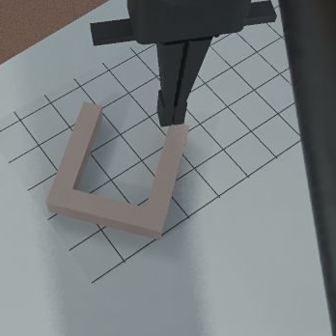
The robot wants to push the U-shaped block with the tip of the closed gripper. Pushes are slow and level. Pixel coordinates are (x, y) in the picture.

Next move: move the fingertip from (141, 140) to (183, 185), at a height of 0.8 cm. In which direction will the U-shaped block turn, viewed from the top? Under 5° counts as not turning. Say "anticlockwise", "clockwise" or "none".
clockwise
